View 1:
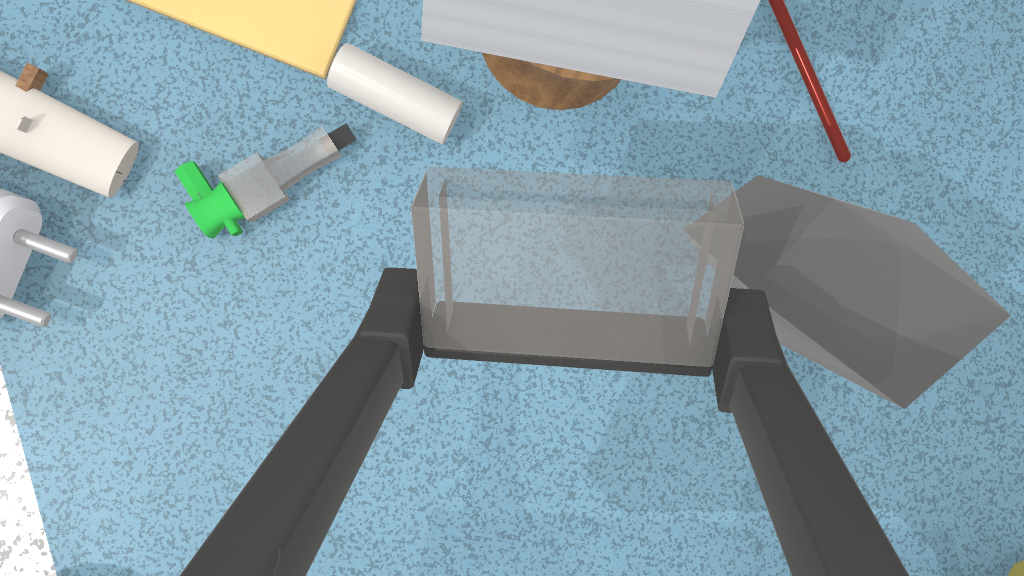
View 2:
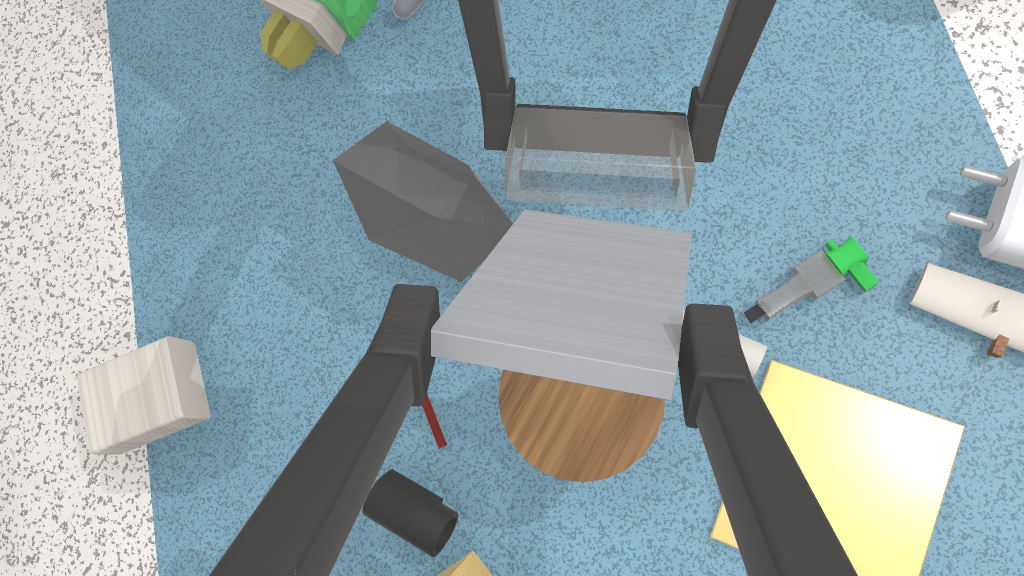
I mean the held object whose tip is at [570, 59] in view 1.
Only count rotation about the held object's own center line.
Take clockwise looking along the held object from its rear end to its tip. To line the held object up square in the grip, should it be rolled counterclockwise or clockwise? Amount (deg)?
Counterclockwise, 1°
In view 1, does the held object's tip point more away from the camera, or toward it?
Away
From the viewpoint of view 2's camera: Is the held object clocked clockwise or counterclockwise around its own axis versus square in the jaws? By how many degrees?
Clockwise, 1°
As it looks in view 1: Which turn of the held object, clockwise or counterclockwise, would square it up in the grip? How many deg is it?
Counterclockwise, 1°
